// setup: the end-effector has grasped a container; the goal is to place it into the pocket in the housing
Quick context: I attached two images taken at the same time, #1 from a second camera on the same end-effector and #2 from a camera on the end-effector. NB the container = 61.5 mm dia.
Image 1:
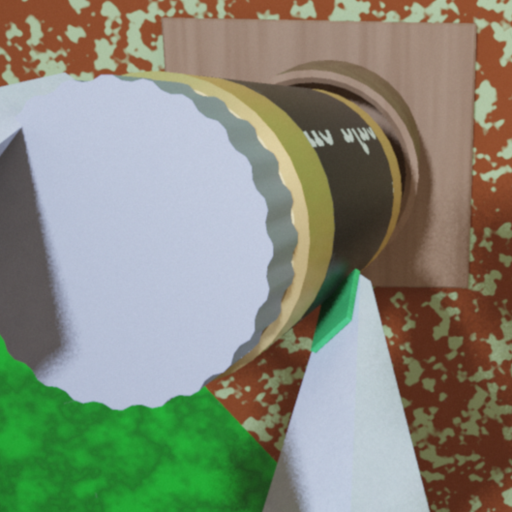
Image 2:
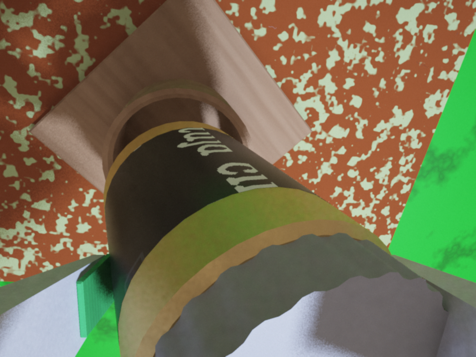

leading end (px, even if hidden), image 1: [305, 188]
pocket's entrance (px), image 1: [314, 174]
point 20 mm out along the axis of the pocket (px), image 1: [304, 189]
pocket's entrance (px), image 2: [181, 164]
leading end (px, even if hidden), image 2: [182, 193]
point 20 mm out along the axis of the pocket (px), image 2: [182, 180]
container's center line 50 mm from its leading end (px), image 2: [224, 260]
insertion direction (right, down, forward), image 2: [-0.18, -0.37, 0.91]
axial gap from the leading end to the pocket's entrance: 27.3 mm
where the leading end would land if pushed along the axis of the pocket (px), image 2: [182, 170]
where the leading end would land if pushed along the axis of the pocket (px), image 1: [319, 168]
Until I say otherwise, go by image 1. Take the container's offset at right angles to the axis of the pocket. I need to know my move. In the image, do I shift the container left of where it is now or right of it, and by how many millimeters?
Left of it, 1.8 mm
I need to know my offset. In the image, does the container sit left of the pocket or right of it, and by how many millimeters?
Right of it, 1.8 mm
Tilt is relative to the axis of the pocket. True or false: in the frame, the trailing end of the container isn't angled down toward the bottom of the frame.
True
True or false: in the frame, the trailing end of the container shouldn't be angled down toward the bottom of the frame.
False
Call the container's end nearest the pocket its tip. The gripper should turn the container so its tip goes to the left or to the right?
So the tip goes to the left.
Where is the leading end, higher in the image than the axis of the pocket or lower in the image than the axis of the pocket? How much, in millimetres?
higher, 2.3 mm
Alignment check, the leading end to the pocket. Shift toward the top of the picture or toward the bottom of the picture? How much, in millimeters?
down, 2.3 mm
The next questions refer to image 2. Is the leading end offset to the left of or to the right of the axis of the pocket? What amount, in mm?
right, 0.2 mm
